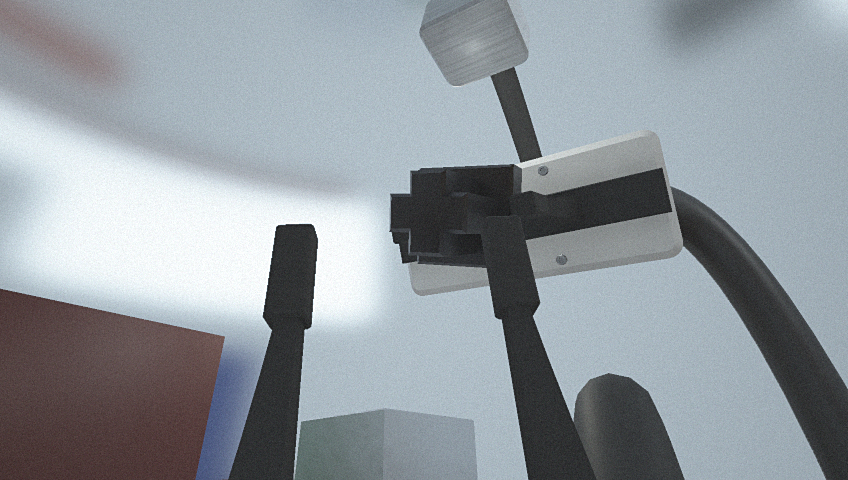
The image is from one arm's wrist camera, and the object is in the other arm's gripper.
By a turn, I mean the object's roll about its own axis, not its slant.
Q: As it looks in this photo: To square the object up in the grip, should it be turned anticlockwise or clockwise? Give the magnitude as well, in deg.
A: 13 deg anticlockwise
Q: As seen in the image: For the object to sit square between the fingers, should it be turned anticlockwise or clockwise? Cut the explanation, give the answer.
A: anticlockwise
